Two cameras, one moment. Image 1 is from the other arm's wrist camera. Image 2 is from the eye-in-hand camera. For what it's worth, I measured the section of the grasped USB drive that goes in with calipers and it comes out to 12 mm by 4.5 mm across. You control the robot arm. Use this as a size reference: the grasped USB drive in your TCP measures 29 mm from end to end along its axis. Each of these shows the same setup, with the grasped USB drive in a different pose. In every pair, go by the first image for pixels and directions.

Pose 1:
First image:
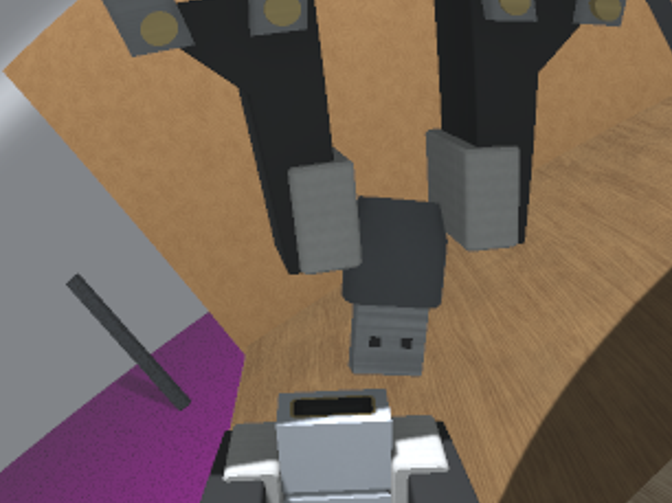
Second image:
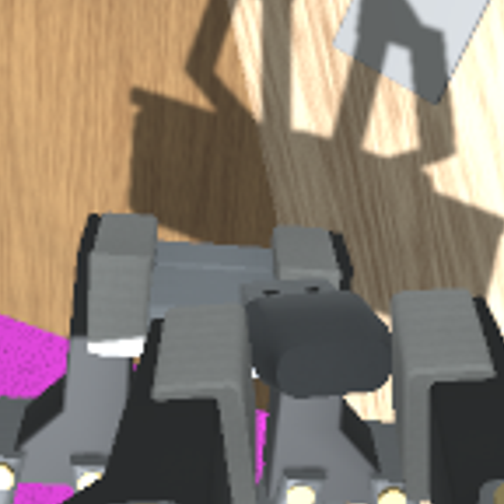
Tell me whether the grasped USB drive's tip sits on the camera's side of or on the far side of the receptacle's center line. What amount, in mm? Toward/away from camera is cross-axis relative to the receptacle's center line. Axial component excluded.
9.1 mm to the far side
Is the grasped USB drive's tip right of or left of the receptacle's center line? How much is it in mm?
8.7 mm right
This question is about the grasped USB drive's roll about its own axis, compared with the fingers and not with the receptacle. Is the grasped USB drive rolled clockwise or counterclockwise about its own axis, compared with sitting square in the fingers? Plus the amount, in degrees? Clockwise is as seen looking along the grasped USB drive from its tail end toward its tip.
3.3° clockwise
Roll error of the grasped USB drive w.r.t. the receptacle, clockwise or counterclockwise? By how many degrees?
6.4° counterclockwise
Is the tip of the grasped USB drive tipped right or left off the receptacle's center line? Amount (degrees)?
6.2° left
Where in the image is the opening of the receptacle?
[332, 406]
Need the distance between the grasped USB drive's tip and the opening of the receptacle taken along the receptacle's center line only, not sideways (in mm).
1.3

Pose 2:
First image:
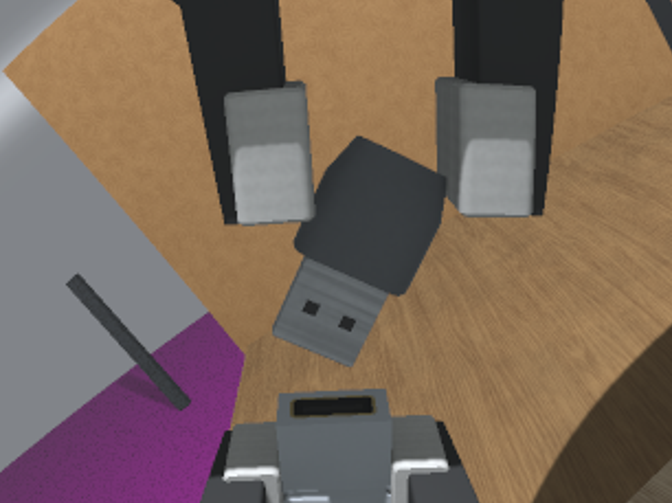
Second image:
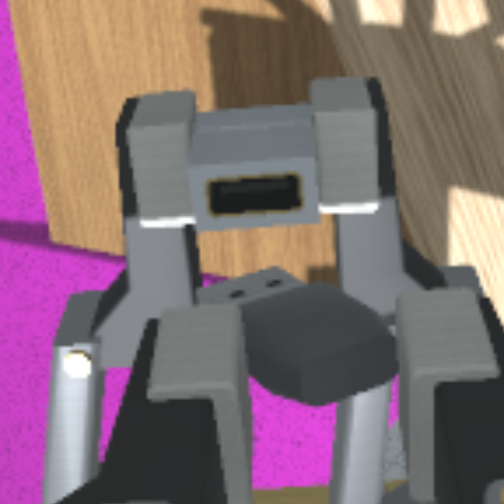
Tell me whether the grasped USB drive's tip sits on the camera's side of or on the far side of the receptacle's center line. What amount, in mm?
7.4 mm to the camera's side
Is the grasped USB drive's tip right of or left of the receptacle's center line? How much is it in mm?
2.6 mm left
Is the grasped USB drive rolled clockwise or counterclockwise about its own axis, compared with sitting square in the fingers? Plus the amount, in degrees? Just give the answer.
1.9° counterclockwise
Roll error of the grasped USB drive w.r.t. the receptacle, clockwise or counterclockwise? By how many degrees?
0.1° counterclockwise
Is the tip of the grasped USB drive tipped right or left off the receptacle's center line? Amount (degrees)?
27.7° left
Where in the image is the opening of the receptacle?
[332, 406]
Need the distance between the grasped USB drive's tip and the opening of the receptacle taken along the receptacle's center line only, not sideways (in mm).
14.2

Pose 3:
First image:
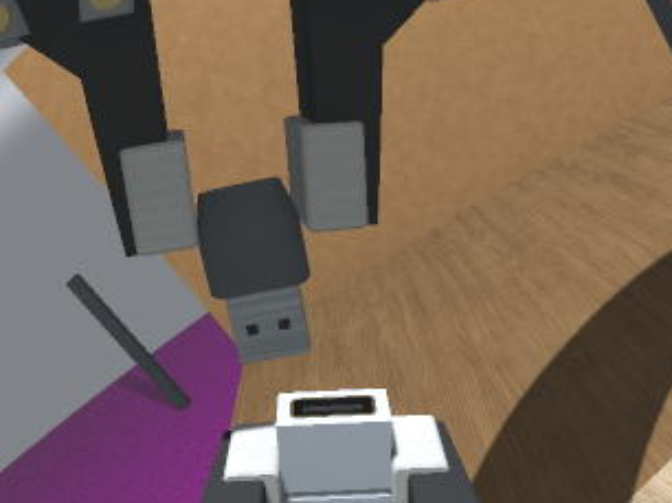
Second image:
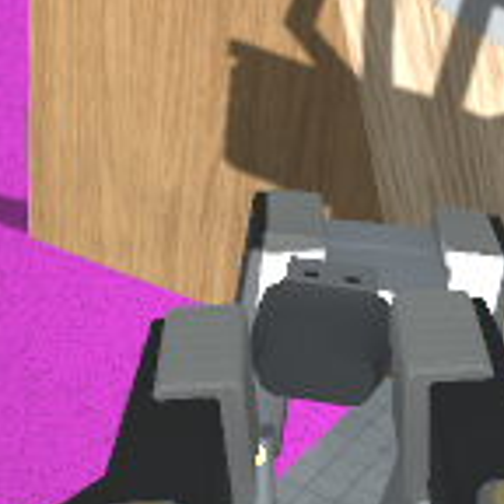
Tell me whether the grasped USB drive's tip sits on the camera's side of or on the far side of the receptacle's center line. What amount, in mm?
10.1 mm to the far side
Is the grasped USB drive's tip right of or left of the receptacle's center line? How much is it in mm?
8.6 mm left
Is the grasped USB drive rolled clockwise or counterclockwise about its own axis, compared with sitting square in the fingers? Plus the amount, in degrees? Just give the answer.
10.8° clockwise
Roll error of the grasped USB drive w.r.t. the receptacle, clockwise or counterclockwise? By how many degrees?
0.0°
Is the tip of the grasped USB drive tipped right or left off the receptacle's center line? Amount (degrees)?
6.7° right
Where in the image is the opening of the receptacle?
[332, 406]
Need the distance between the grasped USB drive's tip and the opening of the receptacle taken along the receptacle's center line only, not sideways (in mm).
5.1

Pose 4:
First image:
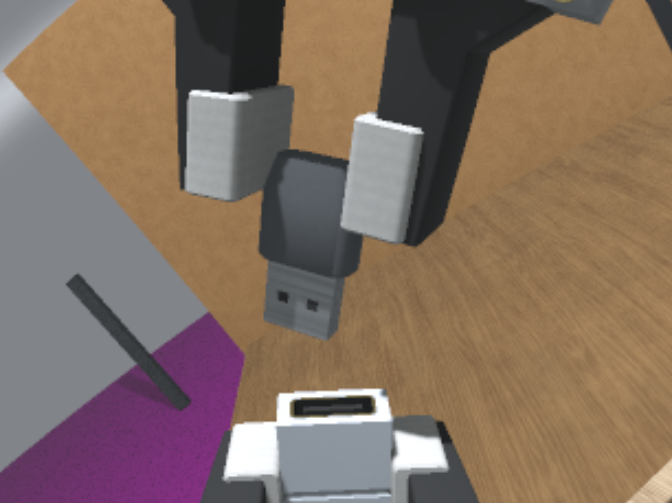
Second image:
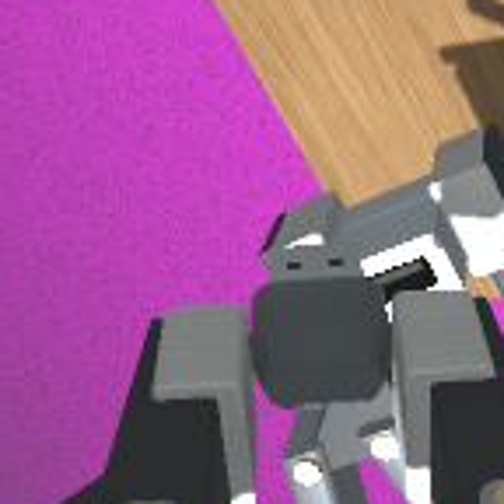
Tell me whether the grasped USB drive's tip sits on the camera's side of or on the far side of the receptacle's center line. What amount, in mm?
12.0 mm to the far side
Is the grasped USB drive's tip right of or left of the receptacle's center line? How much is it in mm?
4.5 mm left
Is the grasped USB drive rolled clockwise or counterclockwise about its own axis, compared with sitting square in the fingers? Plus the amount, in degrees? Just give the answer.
0.0°
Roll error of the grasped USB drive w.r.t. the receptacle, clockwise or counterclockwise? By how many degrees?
25.3° clockwise
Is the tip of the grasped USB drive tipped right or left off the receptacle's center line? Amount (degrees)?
9.7° left
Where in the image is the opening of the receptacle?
[332, 406]
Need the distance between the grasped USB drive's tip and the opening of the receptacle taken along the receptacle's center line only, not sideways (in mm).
9.0

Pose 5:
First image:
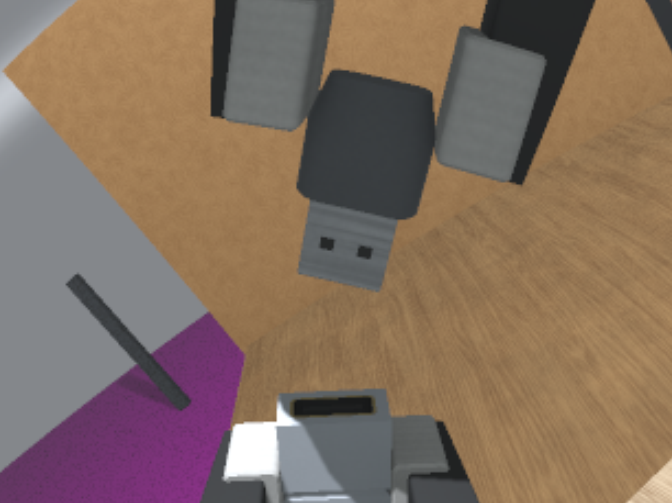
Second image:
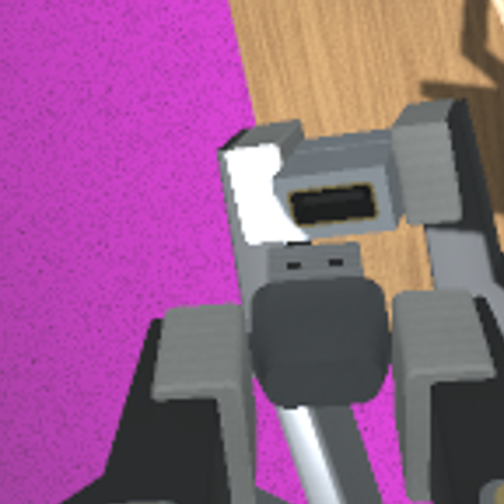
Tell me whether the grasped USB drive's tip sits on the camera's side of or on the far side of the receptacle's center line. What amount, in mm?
0.1 mm to the camera's side
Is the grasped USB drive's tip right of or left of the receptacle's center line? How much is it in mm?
2.1 mm right
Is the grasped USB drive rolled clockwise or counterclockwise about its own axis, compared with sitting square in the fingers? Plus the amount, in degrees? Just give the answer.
0.0°
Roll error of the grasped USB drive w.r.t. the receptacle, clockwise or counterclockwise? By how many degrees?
8.5° clockwise
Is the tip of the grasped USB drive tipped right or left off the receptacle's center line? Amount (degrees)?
13.2° left
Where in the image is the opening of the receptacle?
[332, 406]
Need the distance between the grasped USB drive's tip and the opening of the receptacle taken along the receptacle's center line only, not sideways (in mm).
21.8
